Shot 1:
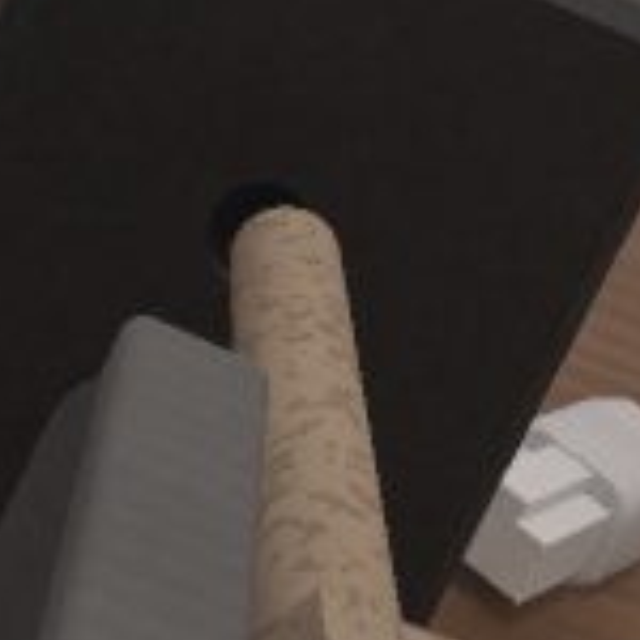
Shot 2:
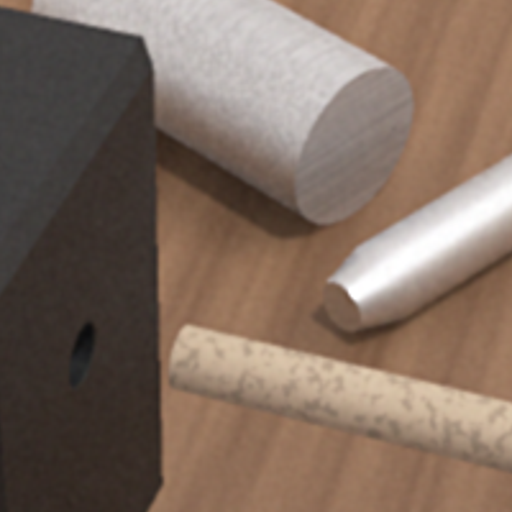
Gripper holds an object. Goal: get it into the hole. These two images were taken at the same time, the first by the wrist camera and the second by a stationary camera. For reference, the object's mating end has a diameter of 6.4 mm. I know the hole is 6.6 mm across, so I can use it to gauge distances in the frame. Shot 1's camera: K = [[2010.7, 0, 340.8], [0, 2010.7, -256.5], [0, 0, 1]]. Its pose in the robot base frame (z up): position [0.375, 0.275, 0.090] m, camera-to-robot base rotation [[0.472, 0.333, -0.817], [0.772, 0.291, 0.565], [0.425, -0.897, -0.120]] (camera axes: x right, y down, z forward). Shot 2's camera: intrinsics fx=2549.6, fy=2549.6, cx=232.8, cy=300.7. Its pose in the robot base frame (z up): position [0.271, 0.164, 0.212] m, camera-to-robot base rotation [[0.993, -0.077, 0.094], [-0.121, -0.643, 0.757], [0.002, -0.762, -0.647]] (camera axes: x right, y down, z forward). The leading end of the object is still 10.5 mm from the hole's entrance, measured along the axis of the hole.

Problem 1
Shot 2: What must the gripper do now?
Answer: Move the object 0.0021 m down in the image and 0.0024 m away from the camera. Then guide it straight in.
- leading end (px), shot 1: [284, 259]
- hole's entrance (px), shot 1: [260, 235]
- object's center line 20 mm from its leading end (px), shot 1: [302, 432]
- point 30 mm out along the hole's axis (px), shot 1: [278, 485]
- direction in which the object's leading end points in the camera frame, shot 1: [-0.07, -0.16, 0.98]
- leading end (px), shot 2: [180, 357]
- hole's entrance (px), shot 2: [82, 355]
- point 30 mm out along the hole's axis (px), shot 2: [372, 427]
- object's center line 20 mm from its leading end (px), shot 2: [377, 405]
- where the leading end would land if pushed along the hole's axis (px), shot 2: [80, 332]
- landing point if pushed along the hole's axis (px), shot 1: [277, 190]
